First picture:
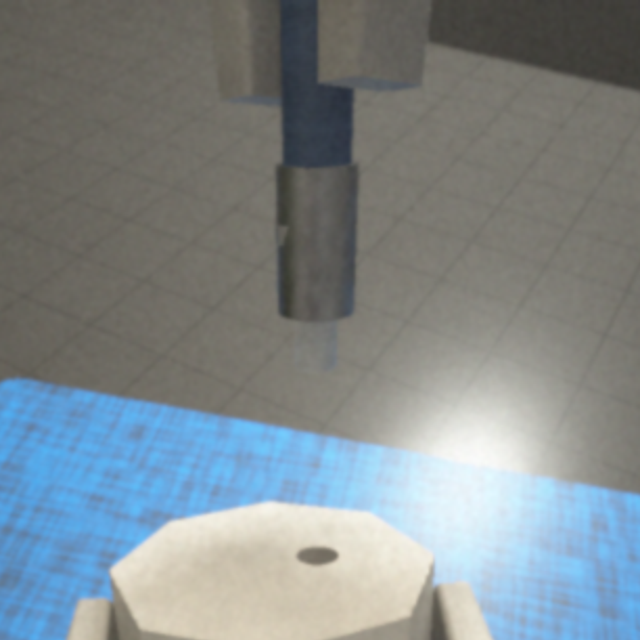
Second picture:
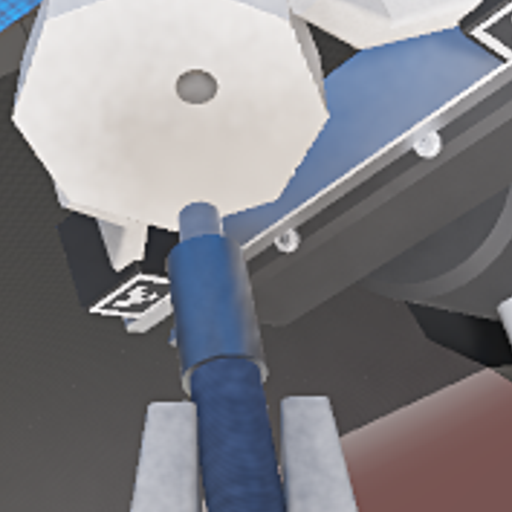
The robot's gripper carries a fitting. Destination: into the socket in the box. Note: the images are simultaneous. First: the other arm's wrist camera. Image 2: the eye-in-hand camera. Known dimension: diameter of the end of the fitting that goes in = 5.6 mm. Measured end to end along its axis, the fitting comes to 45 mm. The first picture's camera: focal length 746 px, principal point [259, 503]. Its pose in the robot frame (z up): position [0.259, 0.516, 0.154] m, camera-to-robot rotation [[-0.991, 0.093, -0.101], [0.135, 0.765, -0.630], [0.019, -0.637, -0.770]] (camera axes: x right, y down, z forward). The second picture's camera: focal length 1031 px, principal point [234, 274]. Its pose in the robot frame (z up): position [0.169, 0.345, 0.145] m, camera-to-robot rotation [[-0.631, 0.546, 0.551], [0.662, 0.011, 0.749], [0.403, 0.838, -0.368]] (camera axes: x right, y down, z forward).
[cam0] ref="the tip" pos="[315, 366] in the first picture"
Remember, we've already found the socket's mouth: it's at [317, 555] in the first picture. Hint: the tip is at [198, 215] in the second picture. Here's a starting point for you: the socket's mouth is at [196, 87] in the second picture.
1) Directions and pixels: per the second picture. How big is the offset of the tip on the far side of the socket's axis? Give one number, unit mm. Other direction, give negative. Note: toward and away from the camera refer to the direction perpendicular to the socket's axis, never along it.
-0.4
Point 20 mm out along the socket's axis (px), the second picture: [197, 177]
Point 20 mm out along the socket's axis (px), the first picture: [314, 423]
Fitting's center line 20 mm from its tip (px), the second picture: [219, 343]
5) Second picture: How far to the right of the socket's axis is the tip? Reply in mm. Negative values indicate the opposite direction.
0.1
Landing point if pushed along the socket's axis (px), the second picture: [196, 84]
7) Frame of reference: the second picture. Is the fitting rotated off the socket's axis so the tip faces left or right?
Left
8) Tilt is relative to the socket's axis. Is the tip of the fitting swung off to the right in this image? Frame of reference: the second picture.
No.
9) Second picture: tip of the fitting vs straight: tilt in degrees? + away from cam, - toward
-5.1°
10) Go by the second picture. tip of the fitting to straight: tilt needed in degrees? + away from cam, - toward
+5.1°
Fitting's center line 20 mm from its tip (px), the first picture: [316, 206]
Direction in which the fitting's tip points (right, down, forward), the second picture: [-0.14, -0.78, 0.61]
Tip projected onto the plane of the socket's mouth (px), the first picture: [319, 554]
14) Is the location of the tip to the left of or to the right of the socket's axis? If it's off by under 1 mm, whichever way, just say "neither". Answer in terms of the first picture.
neither
